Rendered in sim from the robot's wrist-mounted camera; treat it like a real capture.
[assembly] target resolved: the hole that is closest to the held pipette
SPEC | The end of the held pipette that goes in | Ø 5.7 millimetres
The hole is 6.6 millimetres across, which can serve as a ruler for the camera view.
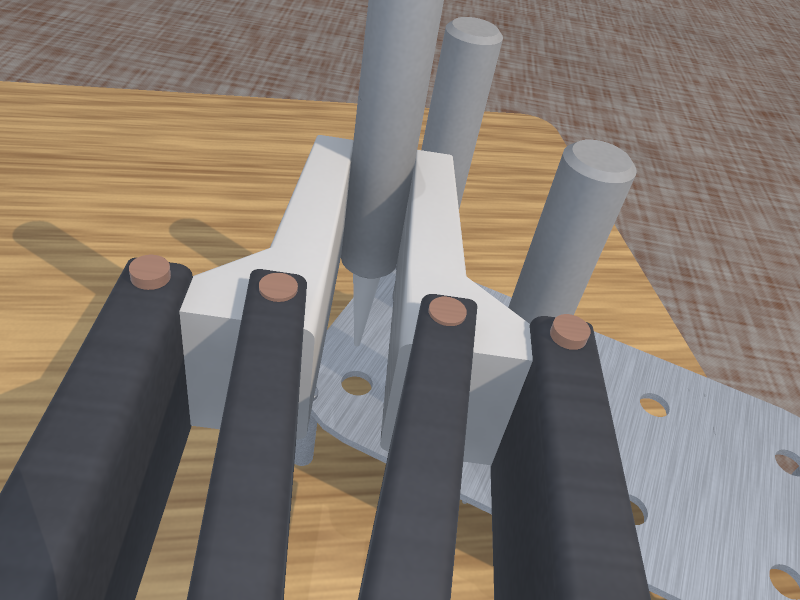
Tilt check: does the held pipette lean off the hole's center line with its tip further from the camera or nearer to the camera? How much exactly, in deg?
0°
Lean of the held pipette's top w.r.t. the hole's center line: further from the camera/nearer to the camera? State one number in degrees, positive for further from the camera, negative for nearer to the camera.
0
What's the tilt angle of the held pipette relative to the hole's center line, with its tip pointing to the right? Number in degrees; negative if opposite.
1
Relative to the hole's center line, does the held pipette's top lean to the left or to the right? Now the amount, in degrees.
left, 1°
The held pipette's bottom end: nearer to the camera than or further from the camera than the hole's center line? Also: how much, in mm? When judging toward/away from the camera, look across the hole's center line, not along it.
further, 3.2 mm
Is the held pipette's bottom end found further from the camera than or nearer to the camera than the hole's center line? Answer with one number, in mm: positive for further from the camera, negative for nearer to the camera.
3.2
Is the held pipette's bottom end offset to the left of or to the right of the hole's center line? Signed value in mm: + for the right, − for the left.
-1.3
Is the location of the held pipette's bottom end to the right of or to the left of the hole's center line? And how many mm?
left, 1.3 mm
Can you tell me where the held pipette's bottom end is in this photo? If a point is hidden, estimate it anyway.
[357, 344]
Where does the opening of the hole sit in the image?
[356, 382]
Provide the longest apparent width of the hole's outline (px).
32 px
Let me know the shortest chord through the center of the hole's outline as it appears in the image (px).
24 px
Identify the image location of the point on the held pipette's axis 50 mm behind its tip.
[388, 124]
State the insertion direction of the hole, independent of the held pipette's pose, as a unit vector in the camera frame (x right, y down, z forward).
[-0.15, 0.73, 0.67]
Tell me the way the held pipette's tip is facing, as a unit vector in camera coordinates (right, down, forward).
[-0.14, 0.73, 0.67]
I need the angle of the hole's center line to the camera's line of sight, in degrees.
41°
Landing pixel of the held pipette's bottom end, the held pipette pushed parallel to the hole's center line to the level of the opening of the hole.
[352, 370]
